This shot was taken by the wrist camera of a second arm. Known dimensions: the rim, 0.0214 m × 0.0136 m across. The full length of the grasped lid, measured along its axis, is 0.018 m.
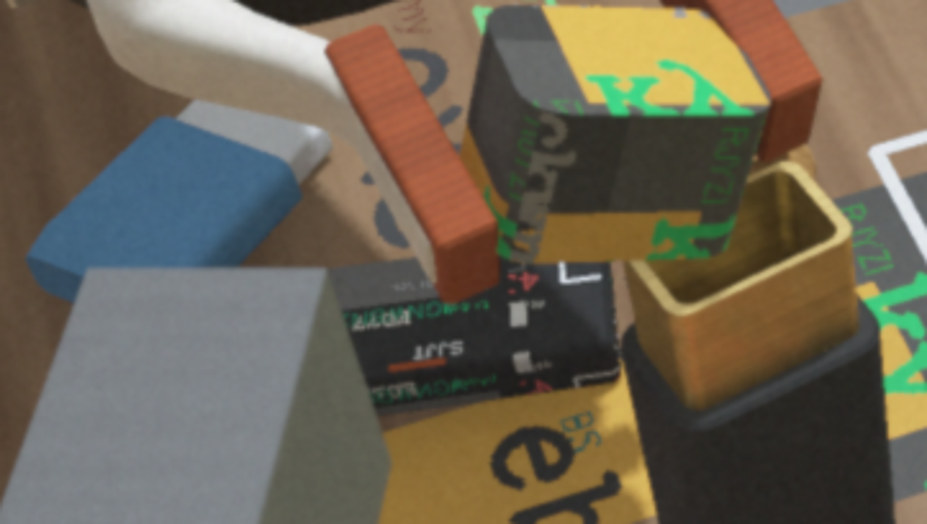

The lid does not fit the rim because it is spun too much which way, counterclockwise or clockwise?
clockwise

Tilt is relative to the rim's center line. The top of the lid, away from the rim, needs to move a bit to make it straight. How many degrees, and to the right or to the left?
20° to the left

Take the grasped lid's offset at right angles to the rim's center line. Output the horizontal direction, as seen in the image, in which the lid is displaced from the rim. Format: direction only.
left

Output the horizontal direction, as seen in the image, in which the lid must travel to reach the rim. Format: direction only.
right

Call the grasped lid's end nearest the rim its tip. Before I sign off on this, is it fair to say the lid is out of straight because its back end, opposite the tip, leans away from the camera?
Yes

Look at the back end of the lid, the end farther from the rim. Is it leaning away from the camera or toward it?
Away

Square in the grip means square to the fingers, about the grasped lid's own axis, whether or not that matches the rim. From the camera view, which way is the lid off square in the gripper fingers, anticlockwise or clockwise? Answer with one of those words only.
clockwise

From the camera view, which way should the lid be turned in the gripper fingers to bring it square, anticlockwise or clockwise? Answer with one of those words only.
anticlockwise

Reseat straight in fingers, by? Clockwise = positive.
-10°
